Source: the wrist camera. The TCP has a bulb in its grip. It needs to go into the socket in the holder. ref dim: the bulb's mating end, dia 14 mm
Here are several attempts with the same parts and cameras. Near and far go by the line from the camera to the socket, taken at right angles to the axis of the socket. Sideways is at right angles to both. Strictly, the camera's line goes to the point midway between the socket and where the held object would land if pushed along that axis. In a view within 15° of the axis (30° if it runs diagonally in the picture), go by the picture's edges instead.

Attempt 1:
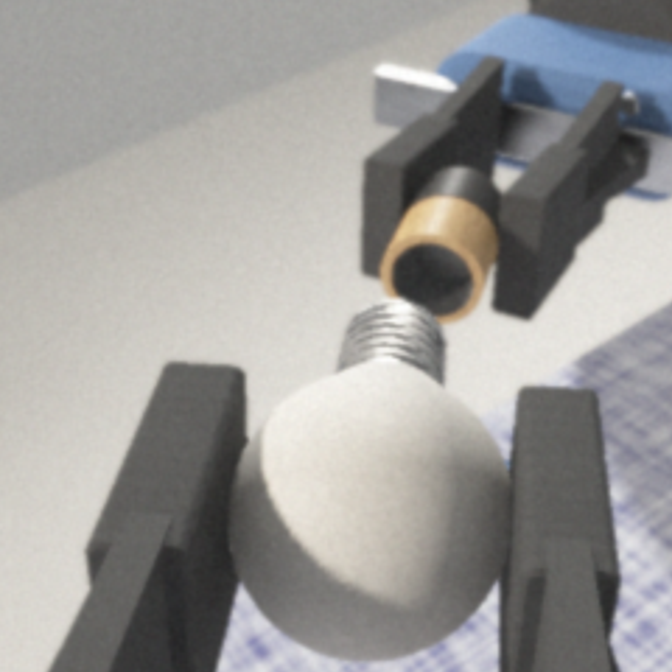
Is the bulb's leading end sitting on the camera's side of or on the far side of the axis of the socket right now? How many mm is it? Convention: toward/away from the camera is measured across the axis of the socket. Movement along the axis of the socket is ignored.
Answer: camera's side, 18.6 mm
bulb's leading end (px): (395, 342)

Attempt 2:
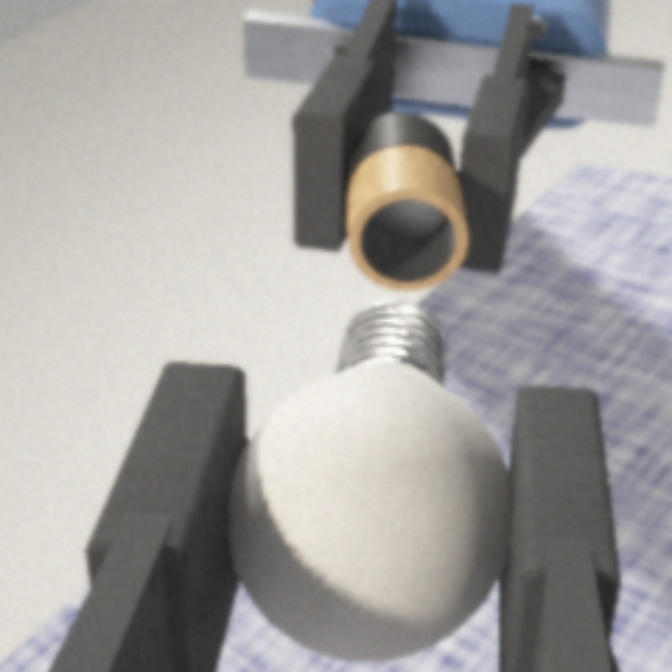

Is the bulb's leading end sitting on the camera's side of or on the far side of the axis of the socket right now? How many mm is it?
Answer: camera's side, 2.6 mm

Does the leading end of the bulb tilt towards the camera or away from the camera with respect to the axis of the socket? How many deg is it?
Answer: away, 0.7°
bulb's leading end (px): (395, 342)

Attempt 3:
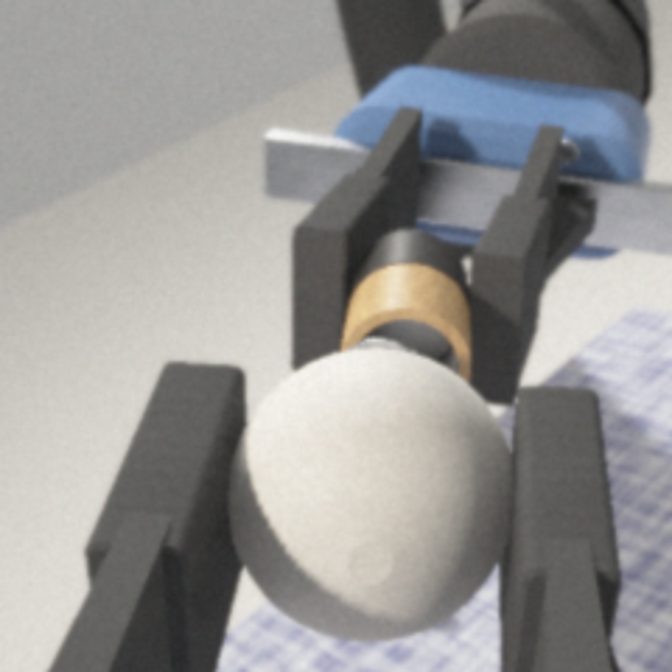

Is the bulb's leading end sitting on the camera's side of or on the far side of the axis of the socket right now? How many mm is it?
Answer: camera's side, 1.9 mm

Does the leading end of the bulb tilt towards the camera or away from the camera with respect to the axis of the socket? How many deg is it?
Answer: away, 9.5°
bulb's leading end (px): (379, 386)
